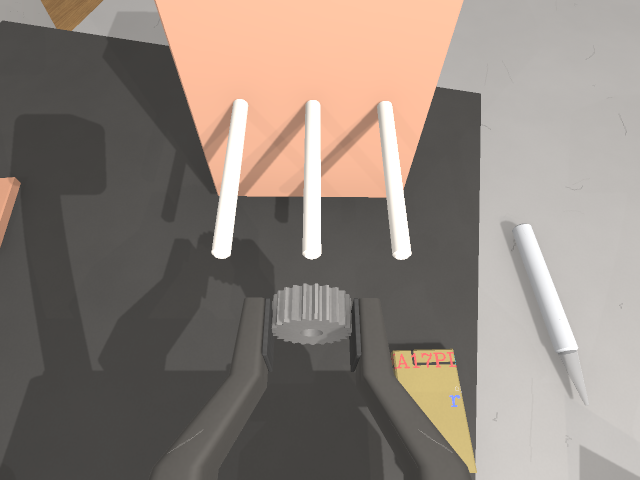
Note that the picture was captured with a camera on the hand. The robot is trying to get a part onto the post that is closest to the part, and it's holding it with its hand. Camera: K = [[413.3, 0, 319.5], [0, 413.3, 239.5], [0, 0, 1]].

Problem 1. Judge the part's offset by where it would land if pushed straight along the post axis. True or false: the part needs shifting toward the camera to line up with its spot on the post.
True
